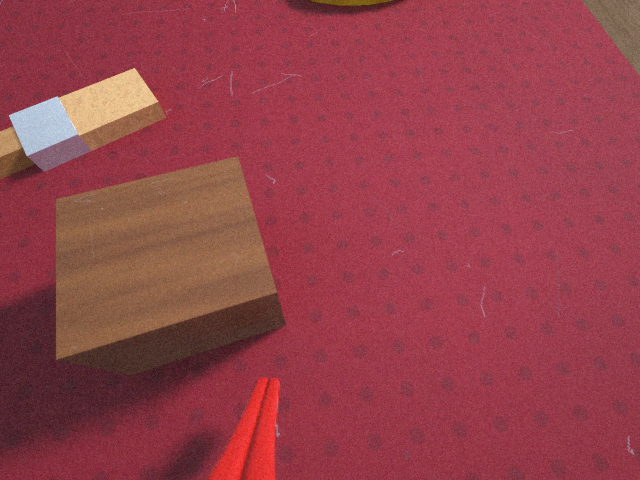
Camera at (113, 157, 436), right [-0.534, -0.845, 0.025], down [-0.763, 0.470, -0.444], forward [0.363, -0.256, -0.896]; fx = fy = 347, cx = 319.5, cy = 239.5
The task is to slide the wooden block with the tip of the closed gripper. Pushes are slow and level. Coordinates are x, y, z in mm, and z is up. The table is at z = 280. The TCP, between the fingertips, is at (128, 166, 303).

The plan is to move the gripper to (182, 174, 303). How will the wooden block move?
It slides along with almost no turn.
